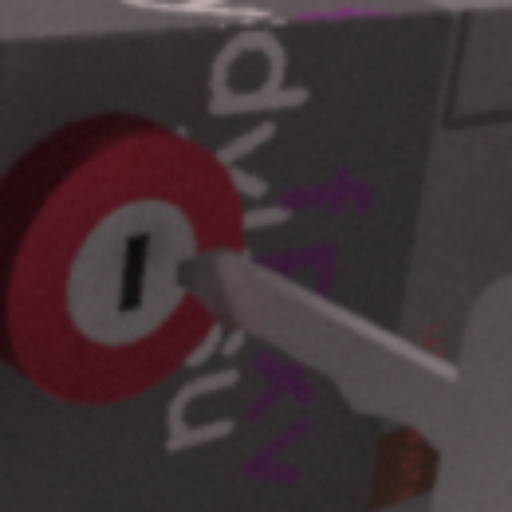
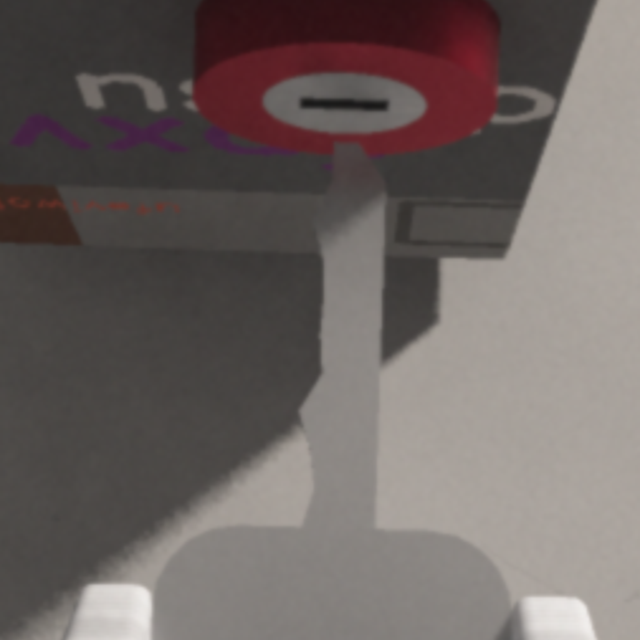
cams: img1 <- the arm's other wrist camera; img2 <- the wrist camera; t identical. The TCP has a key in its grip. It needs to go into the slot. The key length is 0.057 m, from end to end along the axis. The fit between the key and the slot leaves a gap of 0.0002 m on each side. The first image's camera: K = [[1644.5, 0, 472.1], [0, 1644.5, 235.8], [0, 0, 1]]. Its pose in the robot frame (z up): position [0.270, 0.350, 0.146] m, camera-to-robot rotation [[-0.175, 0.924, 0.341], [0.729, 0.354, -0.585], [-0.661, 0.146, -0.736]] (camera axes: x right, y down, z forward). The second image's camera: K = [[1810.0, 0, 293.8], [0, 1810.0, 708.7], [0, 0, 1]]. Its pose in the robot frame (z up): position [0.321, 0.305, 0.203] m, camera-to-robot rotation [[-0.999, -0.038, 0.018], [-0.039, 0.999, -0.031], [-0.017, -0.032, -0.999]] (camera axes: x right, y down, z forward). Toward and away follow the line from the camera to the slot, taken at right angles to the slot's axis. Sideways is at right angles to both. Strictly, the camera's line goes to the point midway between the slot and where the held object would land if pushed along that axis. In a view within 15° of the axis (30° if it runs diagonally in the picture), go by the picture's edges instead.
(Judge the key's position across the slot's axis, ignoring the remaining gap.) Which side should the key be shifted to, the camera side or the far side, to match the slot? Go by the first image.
The camera side, 3 mm.
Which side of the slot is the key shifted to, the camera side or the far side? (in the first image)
The far side, 3 mm.
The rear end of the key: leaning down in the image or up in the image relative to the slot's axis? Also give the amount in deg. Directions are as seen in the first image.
1 deg up
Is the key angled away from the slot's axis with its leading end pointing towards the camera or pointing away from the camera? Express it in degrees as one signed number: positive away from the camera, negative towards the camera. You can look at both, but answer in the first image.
-1
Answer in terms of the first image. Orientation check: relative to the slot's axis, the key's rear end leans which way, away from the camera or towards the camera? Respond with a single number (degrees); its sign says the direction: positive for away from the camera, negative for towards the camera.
1
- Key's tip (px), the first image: (185, 271)
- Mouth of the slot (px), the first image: (133, 272)
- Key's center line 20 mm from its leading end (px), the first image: (362, 368)
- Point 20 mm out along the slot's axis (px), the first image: (301, 374)
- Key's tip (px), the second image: (345, 146)
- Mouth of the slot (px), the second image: (344, 103)
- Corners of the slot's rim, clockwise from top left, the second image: (299, 96), (389, 99), (388, 110), (300, 107)
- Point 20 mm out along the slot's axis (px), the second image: (334, 368)
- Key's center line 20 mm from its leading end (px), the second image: (338, 405)
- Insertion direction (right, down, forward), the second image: [0.04, -1.00, 0.03]
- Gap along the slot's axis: 2 mm
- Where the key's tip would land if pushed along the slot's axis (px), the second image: (346, 121)
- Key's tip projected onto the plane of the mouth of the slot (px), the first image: (170, 262)
